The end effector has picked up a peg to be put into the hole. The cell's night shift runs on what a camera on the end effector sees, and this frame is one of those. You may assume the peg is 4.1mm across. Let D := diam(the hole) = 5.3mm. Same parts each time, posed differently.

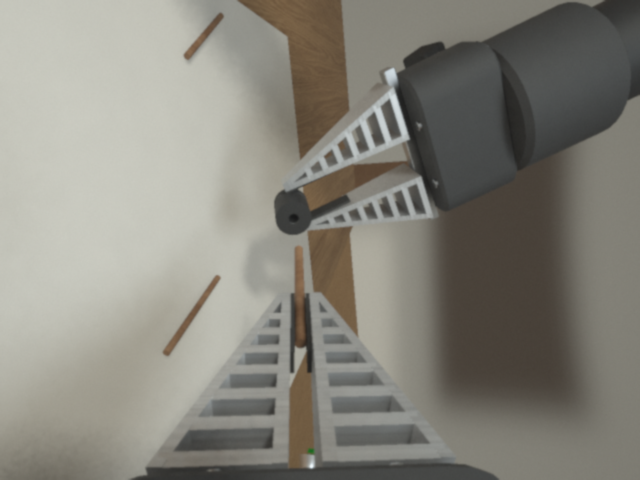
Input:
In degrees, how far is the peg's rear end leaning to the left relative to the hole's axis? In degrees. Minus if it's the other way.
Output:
5
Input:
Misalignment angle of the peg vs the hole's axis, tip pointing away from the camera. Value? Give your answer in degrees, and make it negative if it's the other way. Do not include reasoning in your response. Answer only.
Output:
1
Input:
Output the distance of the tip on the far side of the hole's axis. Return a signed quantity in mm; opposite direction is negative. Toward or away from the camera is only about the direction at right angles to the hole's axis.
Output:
4.8

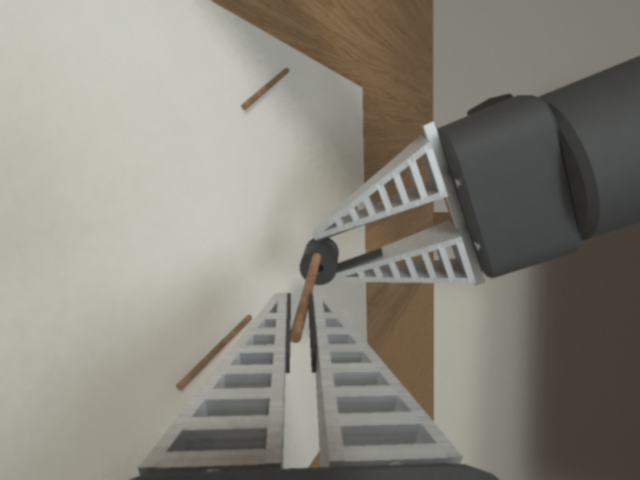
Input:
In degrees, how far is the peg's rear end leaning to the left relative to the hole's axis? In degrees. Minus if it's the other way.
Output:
0
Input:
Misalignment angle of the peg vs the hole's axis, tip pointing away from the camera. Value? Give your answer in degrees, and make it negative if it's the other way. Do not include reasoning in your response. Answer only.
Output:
0
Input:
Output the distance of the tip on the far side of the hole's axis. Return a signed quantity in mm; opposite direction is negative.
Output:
-10.3

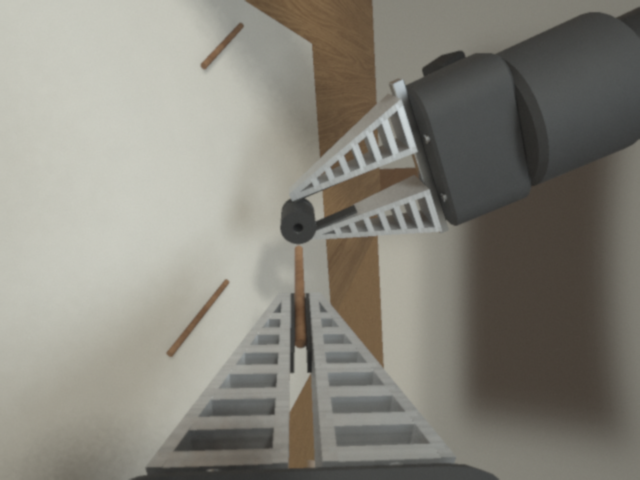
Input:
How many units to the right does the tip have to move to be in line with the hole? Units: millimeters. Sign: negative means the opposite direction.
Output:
0.0
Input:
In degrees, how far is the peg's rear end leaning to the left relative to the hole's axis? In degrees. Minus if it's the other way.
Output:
0
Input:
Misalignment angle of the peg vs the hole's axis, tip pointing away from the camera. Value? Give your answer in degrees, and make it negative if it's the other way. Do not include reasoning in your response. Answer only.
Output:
0
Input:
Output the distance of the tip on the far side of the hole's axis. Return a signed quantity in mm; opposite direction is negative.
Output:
0.0

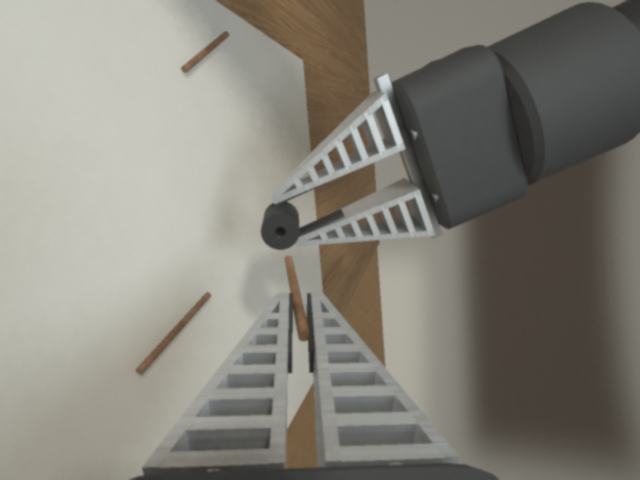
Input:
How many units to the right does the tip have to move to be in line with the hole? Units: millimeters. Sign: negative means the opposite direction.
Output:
-4.9
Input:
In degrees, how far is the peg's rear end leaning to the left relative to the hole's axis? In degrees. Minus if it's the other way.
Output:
-5
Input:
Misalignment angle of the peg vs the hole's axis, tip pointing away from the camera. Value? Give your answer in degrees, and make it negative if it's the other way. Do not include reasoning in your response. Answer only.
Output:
3
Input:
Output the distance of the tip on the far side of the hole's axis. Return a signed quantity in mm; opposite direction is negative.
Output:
9.6

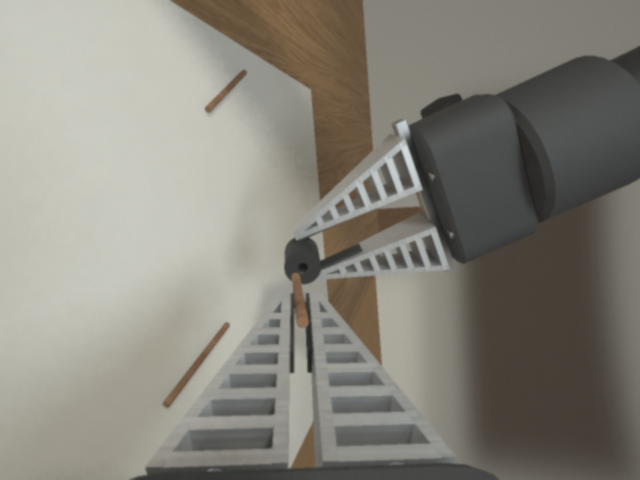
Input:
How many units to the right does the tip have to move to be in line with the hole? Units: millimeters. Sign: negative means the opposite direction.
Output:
3.8
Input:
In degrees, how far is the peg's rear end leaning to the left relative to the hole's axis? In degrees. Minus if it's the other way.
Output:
-2
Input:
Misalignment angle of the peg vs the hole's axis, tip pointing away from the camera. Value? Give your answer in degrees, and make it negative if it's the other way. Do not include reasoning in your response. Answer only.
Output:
14
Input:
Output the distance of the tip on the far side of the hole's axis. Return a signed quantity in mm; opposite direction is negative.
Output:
-0.8

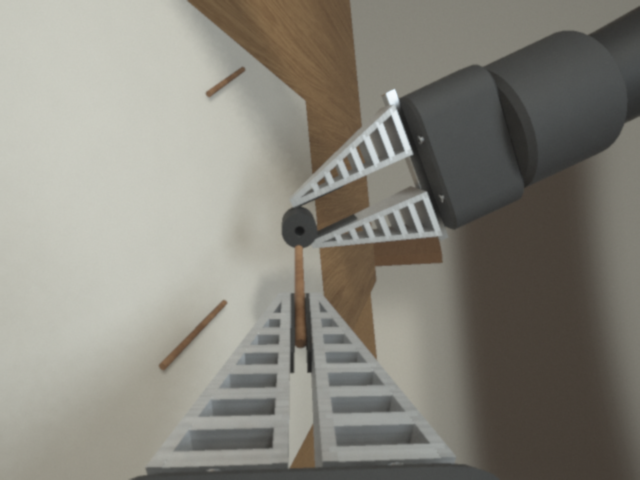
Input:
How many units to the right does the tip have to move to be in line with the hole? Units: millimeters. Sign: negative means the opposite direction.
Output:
1.3
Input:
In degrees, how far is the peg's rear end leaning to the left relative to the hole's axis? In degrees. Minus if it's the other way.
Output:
1
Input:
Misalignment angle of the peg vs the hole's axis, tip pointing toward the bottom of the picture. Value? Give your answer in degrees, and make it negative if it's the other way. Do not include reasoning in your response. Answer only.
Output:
-12
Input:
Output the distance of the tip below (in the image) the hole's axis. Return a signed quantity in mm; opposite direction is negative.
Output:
3.2

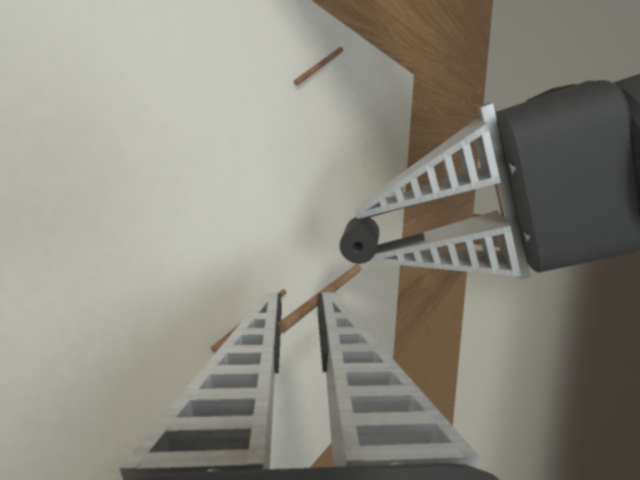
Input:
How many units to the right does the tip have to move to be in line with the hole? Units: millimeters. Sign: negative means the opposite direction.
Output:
-3.0
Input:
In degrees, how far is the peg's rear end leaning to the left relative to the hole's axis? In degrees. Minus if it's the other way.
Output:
17
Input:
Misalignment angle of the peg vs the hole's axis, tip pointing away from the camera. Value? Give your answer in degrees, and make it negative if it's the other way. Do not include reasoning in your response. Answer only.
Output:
2
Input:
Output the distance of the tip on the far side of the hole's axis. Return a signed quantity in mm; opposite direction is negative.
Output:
3.2

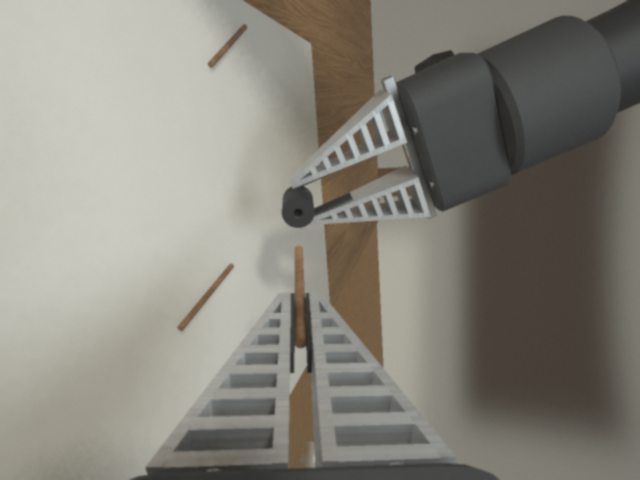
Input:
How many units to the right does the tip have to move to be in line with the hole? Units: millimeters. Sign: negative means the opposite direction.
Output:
0.1
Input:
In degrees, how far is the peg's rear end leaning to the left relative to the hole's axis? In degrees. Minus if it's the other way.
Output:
0
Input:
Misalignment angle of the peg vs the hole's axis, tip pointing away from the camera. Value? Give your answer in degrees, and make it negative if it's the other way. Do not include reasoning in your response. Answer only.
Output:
0
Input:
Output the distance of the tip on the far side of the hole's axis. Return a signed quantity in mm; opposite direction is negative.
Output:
-0.1
